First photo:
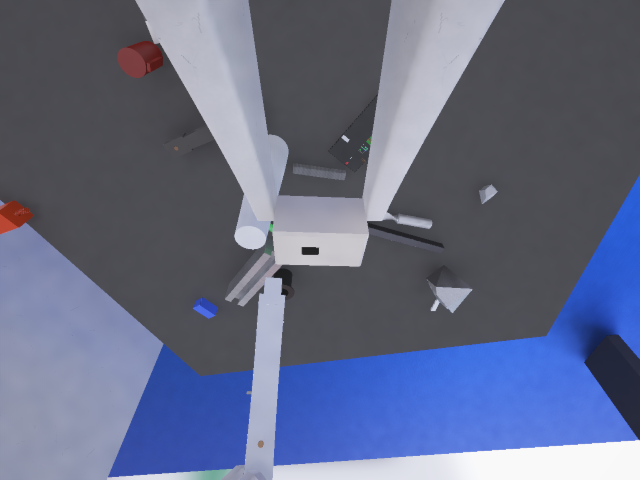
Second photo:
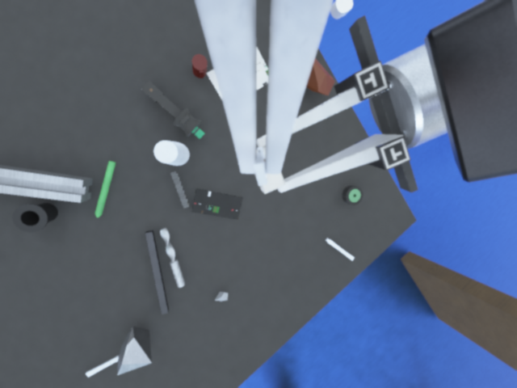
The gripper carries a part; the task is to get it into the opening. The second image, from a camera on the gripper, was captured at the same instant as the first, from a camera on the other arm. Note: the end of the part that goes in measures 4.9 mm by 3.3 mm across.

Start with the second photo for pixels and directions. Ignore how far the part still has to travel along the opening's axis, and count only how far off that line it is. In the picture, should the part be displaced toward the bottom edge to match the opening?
Yes

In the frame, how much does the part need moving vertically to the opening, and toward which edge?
10 mm, toward the bottom edge

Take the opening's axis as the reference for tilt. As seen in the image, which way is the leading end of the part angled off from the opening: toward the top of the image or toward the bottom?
top

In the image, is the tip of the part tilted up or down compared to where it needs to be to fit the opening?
up

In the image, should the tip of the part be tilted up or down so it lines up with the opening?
down

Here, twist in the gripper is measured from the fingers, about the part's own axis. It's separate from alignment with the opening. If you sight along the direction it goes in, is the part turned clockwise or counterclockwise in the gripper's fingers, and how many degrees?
Counterclockwise, 14 degrees

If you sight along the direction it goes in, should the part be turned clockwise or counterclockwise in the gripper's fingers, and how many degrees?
Clockwise, 14 degrees

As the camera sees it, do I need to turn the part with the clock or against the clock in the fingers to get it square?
with

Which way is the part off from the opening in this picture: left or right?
left

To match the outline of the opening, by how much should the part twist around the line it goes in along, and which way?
Anticlockwise, 9°.

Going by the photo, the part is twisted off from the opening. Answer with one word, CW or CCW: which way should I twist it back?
CCW

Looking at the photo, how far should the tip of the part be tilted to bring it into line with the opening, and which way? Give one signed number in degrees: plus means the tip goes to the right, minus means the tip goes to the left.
-9°

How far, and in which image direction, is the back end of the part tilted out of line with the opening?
9° to the left
